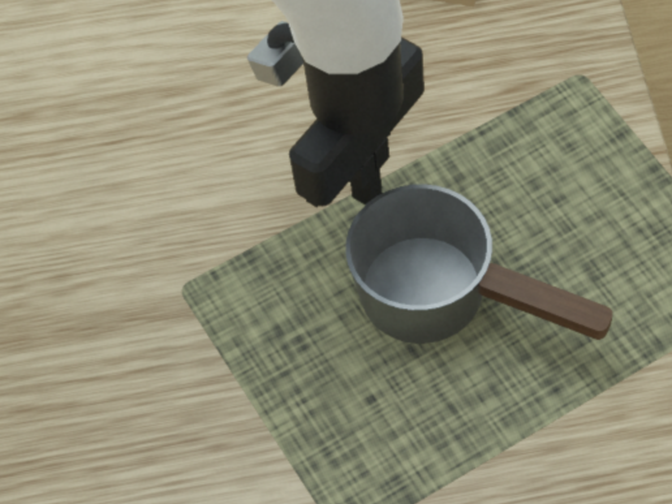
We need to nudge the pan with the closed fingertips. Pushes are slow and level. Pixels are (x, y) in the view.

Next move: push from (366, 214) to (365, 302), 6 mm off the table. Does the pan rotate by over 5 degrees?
Yes.

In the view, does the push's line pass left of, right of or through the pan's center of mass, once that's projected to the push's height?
Left of it

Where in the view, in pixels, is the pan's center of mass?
(428, 274)
